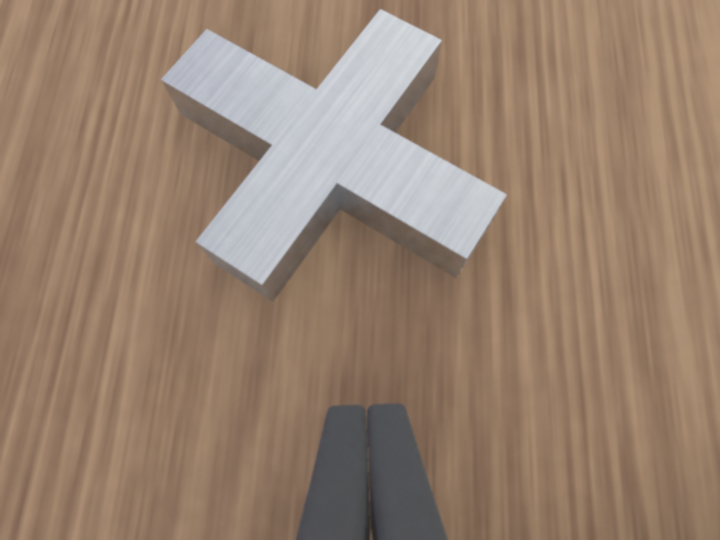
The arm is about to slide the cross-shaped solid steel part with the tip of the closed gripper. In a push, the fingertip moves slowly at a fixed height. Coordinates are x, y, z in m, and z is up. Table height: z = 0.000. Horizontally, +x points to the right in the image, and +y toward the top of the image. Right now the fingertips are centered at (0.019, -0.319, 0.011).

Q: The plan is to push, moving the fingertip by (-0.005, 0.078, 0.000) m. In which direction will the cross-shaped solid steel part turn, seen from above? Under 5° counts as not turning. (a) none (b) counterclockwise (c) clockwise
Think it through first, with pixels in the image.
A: The push goes from (367, 441) to (347, 137).
In the image, it goes mostly up.
The center of mass is at (328, 150). Projected to the push's height, it's at (327, 144).
The push's line passes right of the center of mass.
Pushing up, right of the center of mass, turns it counterclockwise.
Answer: b

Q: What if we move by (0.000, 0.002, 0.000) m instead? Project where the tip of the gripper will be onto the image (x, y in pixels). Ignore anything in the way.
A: (367, 431)

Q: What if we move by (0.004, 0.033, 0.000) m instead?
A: (381, 298)

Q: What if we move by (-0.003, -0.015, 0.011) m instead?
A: (352, 523)

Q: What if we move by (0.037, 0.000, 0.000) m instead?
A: (534, 441)
